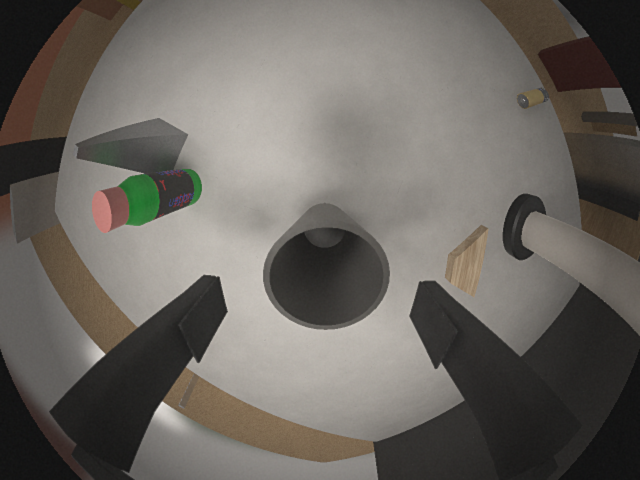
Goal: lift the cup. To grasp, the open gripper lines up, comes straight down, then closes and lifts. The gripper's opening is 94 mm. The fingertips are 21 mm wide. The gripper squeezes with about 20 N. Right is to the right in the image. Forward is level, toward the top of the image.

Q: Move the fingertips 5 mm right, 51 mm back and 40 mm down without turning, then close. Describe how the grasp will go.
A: The fingers miss it, and close on air.

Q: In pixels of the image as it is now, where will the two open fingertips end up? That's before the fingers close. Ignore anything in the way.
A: (264, 320) and (386, 321)

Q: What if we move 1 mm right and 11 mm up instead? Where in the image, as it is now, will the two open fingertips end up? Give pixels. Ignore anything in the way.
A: (216, 308) and (424, 313)

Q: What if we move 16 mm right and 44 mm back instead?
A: (266, 355) and (419, 353)
